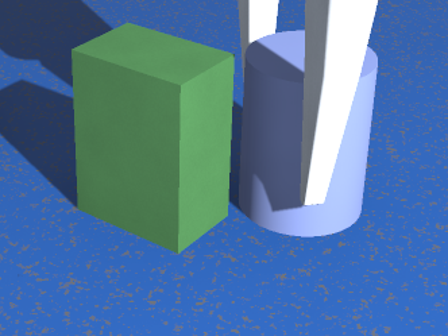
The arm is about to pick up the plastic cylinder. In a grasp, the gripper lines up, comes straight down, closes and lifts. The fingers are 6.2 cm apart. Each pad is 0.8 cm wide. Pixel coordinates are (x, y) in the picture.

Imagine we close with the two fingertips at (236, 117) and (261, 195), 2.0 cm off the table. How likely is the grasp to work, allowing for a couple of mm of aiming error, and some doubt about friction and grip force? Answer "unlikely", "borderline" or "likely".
unlikely
